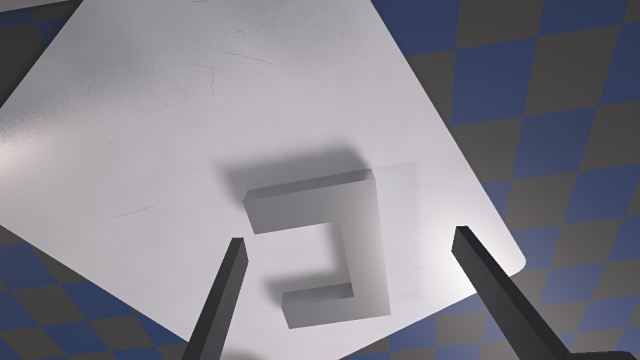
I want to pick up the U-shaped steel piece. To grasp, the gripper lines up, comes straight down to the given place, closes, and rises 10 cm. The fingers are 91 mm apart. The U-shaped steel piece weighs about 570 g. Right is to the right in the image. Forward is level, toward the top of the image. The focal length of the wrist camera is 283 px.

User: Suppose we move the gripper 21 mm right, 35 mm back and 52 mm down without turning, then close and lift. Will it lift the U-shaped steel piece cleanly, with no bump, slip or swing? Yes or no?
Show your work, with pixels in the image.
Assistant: Open fingertips: [300, 237] and [437, 230]
Their height above the table: 4 mm
Way in: clear.
The fingers overlap it by 9 mm from their tips.
Width at the pads: 25 mm
Once gripped, the pads press on it head-on.
Weight: about 570 g
Center of mass: [336, 256], 23 mm horizontally from the middle of where it's gripped
The pads can hold that.
Answer: Yes

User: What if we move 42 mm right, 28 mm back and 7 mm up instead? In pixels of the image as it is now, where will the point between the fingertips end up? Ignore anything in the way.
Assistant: [437, 299]

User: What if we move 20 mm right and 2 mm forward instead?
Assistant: [394, 239]
